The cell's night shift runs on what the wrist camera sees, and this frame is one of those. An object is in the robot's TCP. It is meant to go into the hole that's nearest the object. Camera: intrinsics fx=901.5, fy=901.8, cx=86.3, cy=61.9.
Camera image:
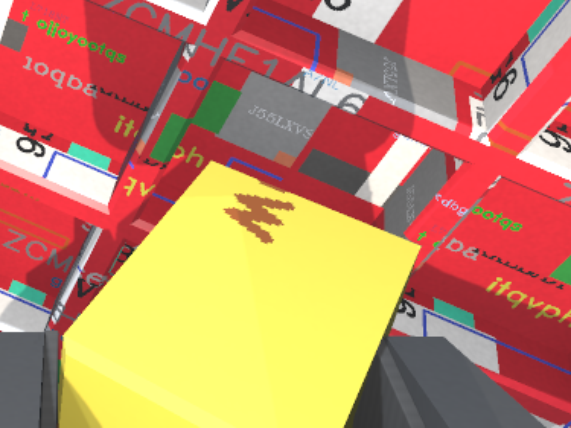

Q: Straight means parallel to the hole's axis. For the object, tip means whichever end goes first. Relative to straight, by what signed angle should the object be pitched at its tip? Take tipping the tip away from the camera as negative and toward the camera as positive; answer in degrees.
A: +7°
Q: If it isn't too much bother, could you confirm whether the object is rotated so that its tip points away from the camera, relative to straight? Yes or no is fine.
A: Yes
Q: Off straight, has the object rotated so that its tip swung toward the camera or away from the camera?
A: Away from the camera
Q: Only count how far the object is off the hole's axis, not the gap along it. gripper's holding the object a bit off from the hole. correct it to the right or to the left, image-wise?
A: to the left
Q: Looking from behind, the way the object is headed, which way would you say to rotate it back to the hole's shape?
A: Clockwise.
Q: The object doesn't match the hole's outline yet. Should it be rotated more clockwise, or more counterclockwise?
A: It should be rotated more clockwise.
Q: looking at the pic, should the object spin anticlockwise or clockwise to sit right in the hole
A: clockwise
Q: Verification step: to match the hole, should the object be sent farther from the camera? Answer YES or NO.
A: YES
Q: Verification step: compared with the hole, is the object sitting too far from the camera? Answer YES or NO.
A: NO
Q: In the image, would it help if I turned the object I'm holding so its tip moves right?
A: No
